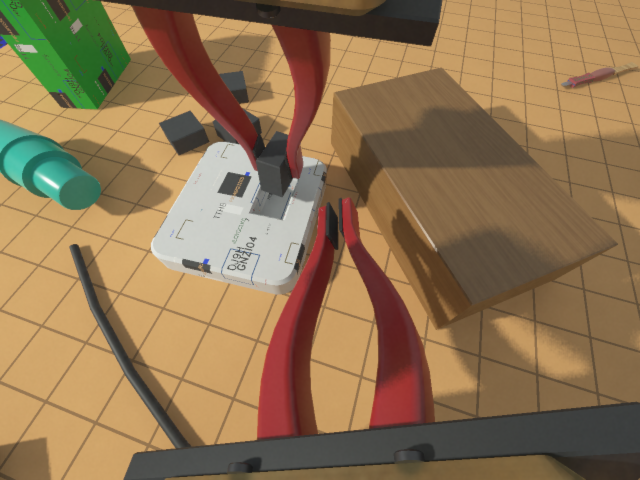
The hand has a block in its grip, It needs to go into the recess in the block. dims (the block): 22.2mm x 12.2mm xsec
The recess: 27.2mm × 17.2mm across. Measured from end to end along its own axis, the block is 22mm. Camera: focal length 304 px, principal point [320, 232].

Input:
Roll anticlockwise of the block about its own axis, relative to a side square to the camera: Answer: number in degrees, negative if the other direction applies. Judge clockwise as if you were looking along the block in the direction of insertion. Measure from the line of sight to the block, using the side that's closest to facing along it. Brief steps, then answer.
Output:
Across its bottom, its midline runs from [271, 176] to [290, 182]
Square to the camera, that would run from [270, 180] to [291, 178]
So it's rolled about 29° clockwise
=> -29

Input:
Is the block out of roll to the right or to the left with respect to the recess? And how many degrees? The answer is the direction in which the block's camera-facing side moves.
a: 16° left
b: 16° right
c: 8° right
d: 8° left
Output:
d

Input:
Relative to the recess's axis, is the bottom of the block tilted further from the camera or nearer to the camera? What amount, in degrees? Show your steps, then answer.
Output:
If it were straight, the block would be seen about 41° from end-on
It's seen about 41° from end-on
Its back end leans 41 - 41 = 0°
=> 0°

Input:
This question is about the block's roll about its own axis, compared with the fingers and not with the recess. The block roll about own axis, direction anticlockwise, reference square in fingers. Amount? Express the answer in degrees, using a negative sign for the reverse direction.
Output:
-8

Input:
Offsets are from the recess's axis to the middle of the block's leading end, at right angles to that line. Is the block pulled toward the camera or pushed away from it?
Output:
pushed

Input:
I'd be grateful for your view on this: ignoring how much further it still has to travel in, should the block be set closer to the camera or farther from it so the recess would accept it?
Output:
closer

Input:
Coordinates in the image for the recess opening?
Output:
[275, 195]

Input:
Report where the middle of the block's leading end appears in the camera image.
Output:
[280, 179]

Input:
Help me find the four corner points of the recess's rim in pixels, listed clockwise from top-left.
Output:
[267, 173], [296, 179], [282, 218], [251, 211]

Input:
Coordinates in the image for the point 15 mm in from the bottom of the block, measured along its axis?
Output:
[279, 159]

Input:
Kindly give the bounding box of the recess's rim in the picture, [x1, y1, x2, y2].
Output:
[251, 173, 296, 218]

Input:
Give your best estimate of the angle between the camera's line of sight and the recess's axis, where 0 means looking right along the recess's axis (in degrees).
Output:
38

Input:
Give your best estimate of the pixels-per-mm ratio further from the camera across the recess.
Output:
1.4

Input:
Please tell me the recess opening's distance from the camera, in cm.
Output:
17.0 cm

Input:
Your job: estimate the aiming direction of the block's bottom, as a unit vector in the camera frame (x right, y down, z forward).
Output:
[-0.05, 0.52, 0.86]

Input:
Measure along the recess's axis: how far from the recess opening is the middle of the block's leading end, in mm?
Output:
7.2 mm

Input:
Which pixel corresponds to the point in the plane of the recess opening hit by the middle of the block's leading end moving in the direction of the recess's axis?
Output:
[282, 188]

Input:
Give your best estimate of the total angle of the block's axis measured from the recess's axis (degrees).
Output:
2
